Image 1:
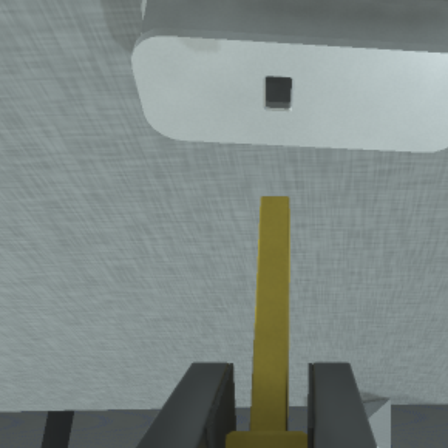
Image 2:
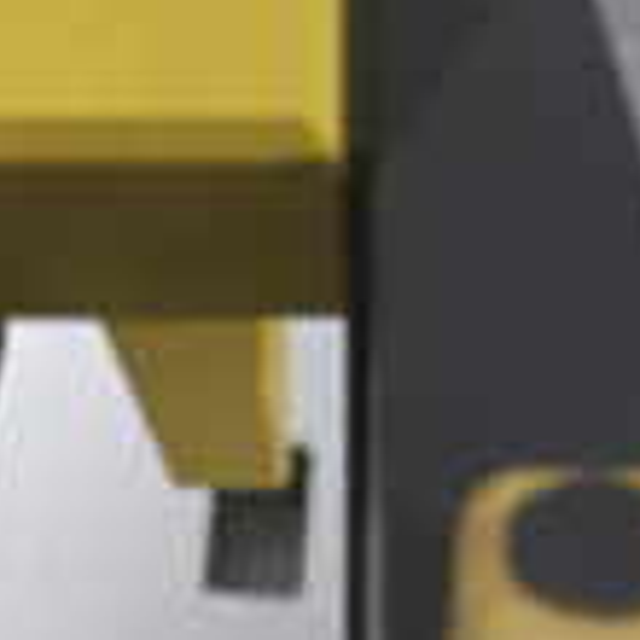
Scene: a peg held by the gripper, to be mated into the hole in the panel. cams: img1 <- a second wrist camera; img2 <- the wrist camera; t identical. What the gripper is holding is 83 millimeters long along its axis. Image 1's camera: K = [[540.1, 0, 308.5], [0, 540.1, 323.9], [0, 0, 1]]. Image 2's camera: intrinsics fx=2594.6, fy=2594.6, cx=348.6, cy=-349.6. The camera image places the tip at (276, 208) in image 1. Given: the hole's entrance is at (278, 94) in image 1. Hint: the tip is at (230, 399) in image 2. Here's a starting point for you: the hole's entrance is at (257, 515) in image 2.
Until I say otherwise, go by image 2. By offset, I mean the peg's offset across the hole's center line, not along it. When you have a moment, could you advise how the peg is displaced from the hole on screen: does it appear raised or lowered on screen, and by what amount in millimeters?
Lowered, 1 mm
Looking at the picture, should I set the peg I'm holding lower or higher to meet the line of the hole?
higher
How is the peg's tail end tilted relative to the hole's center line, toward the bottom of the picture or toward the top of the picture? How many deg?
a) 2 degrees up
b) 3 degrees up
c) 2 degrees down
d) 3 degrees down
d
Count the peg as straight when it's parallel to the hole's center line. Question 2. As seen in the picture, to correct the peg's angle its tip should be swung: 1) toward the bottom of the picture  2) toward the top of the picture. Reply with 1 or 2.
1
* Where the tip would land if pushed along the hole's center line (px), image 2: (255, 528)
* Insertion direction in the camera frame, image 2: [0.01, 0.49, 0.87]
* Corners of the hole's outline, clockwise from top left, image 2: (215, 437), (312, 444), (300, 596), (200, 588)
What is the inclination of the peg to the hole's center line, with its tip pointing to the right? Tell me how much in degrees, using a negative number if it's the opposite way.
0
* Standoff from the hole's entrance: 39 mm
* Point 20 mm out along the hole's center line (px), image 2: (245, 455)
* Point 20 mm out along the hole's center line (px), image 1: (277, 150)
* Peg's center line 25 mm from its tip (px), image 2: (206, 312)
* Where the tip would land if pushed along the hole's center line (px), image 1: (278, 91)
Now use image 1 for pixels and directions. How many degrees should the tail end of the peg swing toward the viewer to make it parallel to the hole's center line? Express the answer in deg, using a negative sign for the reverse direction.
-3
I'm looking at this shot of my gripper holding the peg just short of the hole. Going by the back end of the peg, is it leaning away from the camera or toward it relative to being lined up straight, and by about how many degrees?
Toward the camera, 3°
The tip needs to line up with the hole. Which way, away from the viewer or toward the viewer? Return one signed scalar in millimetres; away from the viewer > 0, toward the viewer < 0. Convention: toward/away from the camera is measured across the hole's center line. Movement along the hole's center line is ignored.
1
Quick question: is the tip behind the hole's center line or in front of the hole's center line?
In front
